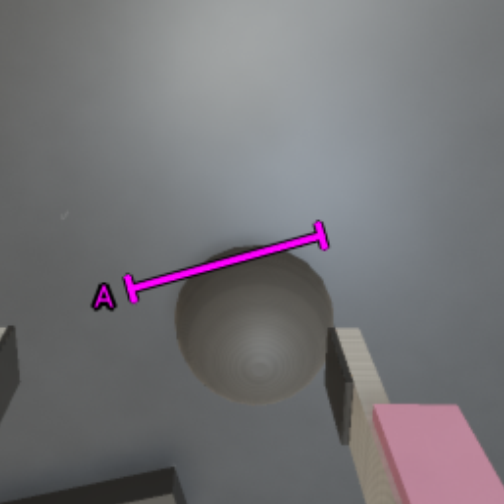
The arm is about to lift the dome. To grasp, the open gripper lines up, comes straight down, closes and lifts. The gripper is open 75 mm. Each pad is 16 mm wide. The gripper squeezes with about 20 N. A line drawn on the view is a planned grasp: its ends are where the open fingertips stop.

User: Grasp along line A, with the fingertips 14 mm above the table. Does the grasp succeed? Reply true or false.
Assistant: false
